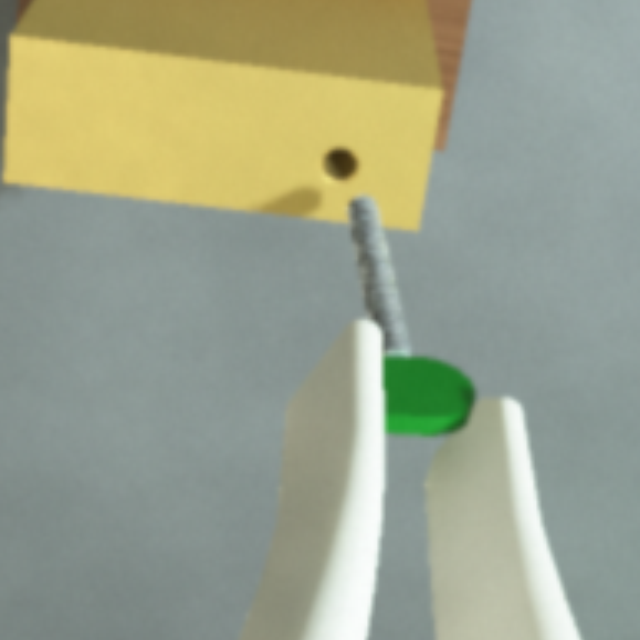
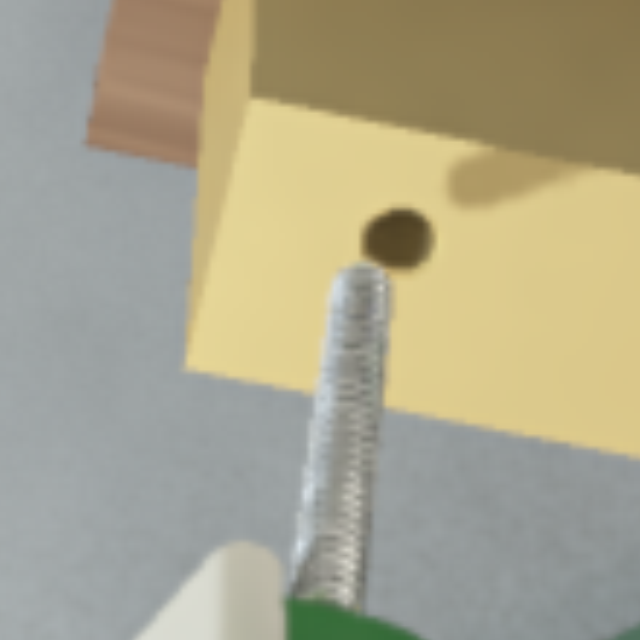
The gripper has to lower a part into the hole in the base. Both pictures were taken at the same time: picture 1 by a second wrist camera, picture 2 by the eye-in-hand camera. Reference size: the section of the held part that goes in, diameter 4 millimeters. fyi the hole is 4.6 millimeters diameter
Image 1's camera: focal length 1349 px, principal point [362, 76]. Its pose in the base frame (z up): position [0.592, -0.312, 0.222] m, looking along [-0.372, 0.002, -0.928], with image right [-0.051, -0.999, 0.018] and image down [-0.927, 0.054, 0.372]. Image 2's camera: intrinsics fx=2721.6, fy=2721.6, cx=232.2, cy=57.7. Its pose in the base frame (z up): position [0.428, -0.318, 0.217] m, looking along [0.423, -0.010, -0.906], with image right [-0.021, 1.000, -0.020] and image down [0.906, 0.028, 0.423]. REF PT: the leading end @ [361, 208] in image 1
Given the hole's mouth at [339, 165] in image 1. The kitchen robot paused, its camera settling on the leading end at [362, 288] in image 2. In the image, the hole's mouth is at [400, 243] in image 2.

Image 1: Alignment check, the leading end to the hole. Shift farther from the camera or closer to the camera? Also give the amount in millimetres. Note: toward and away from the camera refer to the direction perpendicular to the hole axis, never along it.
1.6 mm closer
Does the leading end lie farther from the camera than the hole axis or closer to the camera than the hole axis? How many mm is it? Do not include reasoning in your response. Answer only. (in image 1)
1.6 mm farther
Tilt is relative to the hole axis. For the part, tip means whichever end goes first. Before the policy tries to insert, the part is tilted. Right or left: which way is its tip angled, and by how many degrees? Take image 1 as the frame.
Left, 5 degrees
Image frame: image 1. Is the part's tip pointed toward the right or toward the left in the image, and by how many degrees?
Toward the left, 5°
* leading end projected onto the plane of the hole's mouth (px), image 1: [360, 176]
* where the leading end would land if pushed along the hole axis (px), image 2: [359, 219]
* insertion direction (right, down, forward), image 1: [-0.02, -0.37, 0.93]
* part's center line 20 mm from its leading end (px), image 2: [342, 464]
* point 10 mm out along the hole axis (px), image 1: [339, 200]
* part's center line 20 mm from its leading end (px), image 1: [379, 290]
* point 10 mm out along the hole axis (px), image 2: [406, 321]
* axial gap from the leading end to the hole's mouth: 9.0 mm
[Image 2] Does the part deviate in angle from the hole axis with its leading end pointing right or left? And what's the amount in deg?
4° right
